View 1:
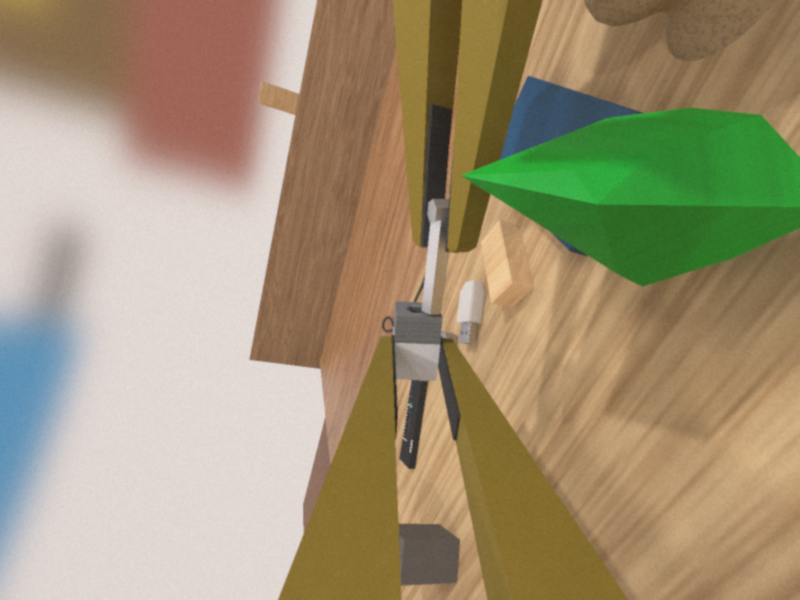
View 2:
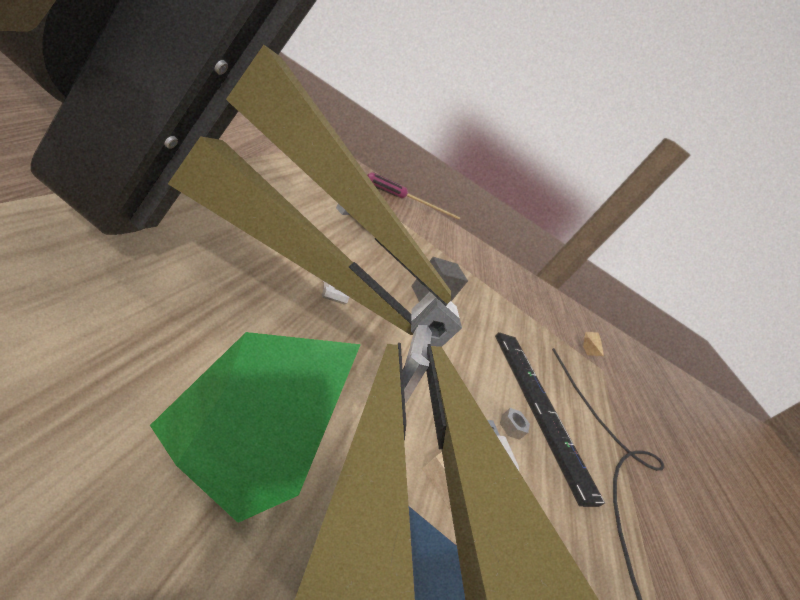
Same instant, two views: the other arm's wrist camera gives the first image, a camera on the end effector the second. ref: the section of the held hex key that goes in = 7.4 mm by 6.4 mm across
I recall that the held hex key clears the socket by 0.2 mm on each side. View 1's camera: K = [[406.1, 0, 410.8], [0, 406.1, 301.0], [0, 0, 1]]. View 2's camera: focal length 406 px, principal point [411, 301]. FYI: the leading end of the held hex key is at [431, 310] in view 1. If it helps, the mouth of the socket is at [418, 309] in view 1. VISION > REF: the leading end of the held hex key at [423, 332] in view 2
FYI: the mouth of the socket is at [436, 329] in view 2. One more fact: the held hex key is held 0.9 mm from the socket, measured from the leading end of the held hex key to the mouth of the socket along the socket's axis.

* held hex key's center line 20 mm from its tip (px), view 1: [438, 255]
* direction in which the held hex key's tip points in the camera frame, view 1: [-0.08, 0.89, 0.45]
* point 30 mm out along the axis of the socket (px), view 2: [441, 367]
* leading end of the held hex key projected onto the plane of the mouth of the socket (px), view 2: [422, 331]
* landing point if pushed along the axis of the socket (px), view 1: [431, 313]
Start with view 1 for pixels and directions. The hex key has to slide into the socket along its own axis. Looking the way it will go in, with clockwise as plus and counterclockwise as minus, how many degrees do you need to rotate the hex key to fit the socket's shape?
+15°
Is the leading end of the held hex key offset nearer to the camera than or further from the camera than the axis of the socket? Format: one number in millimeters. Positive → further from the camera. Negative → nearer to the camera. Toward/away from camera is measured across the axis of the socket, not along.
-3.0
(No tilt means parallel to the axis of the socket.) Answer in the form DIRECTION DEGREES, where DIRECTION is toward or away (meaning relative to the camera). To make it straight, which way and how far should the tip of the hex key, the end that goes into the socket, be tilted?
toward 7
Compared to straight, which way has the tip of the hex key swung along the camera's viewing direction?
Away from the camera
